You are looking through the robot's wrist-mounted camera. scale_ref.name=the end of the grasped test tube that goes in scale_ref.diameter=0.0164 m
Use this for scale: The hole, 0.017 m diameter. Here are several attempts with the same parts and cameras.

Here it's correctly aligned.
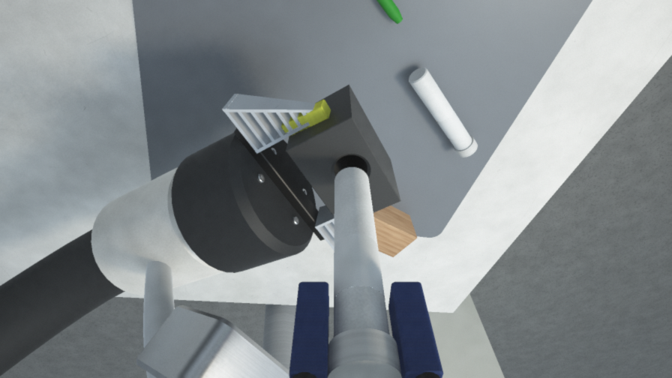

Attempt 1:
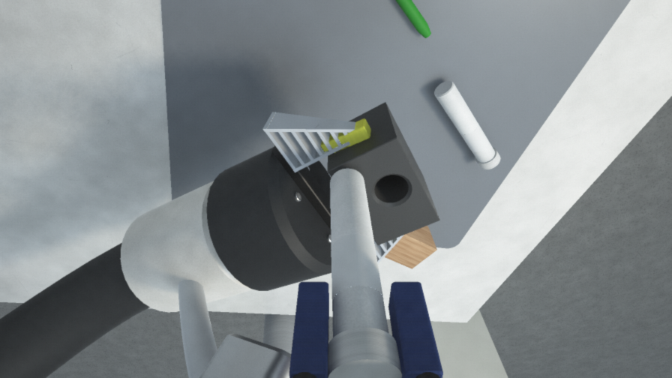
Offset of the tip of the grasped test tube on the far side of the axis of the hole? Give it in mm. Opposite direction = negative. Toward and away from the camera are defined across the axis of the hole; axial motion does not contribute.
-10
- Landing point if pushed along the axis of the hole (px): (346, 180)

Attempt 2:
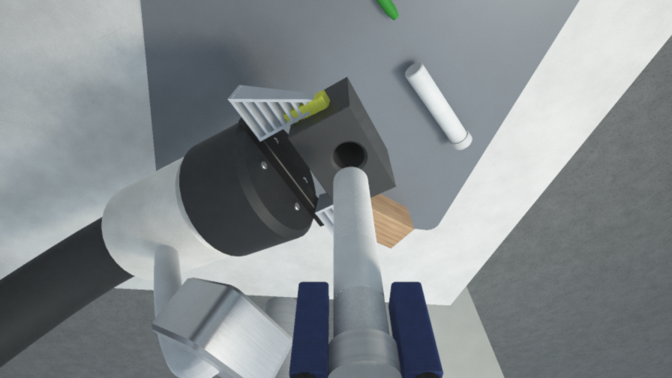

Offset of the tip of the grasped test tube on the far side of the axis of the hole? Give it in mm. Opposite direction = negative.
0
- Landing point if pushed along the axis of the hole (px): (349, 157)

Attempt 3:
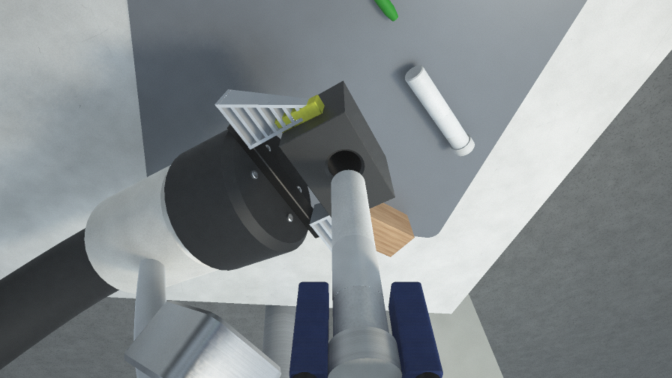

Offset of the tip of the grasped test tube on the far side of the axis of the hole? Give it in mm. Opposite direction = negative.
4
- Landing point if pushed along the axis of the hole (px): (347, 174)

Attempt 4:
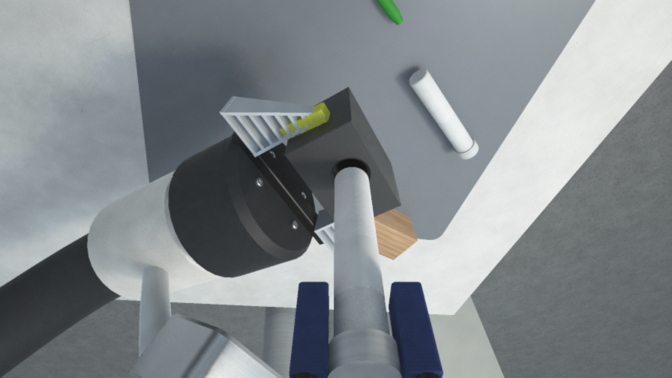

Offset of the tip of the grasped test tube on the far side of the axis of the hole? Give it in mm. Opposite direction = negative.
0
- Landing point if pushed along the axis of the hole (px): (351, 175)

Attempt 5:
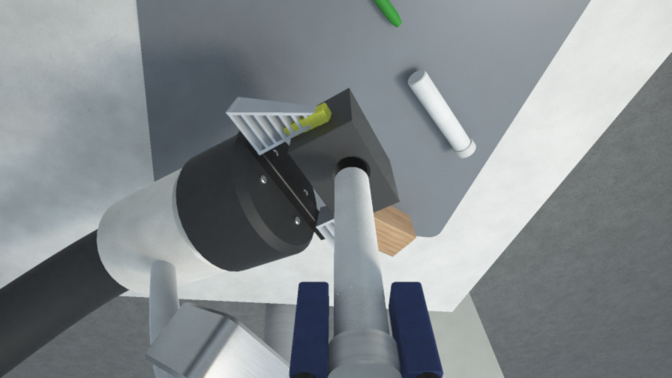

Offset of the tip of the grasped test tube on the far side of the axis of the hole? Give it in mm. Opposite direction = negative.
-3
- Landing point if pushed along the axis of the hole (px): (350, 167)

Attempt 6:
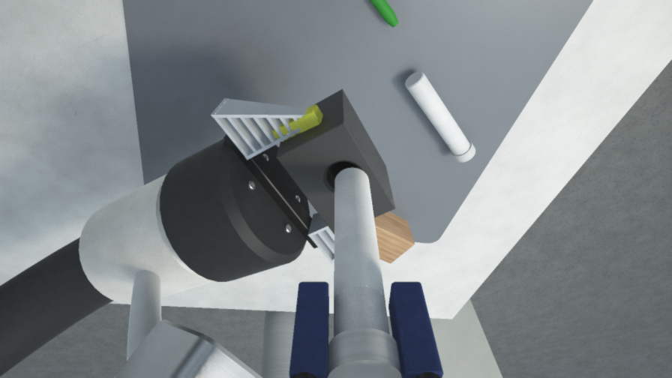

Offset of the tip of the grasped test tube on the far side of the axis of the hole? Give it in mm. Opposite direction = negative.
1
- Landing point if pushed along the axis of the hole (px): (351, 178)
